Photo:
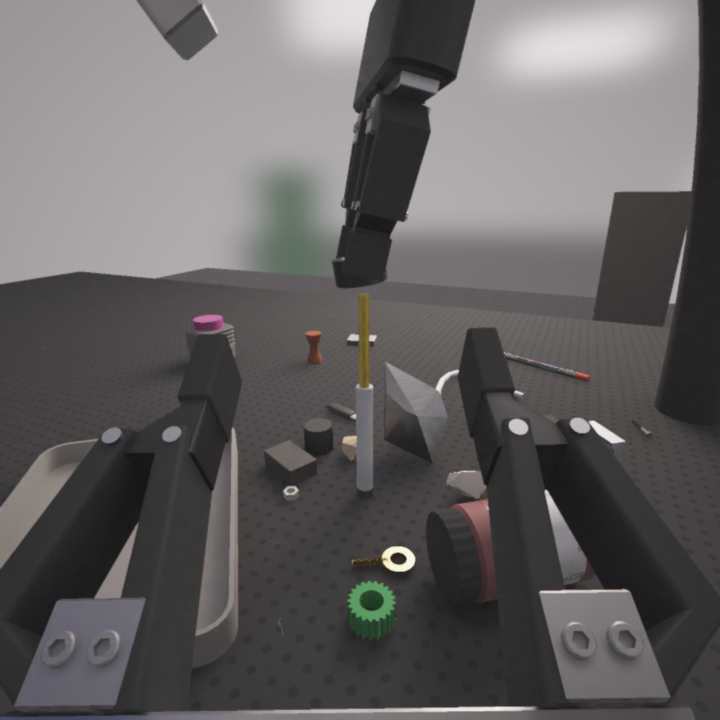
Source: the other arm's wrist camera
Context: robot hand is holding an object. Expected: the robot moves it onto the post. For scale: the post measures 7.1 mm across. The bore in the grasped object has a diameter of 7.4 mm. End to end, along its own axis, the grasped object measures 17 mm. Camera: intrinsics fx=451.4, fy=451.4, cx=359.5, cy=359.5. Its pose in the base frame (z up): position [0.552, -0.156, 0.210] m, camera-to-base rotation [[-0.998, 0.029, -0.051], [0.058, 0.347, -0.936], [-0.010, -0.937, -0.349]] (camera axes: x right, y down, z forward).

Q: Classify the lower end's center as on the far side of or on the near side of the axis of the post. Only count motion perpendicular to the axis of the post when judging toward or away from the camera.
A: Far side
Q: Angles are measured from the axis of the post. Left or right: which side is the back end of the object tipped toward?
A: Left
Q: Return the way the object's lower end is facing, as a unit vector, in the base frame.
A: [-0.15, 0.03, -0.99]
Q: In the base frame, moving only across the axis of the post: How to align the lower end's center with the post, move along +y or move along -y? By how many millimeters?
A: Can't tell exactly from this view: probably between 7.0 mm +y and 20.0 mm +y. I'd look again from closer, or from another side.
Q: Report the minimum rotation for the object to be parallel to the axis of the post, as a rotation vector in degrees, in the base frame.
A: [-2, -8, 0]
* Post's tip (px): (363,294)
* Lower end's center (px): (361,282)
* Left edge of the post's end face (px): (358,294)
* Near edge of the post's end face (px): (363,295)
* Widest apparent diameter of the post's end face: 11 px
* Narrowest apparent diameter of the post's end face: 2 px
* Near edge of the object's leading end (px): (361,287)
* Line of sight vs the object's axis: 81°
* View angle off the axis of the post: 78°
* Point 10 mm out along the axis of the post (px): (363,278)
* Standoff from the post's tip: 5.4 mm
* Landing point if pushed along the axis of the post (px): (362,290)
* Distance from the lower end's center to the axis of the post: 10.1 mm
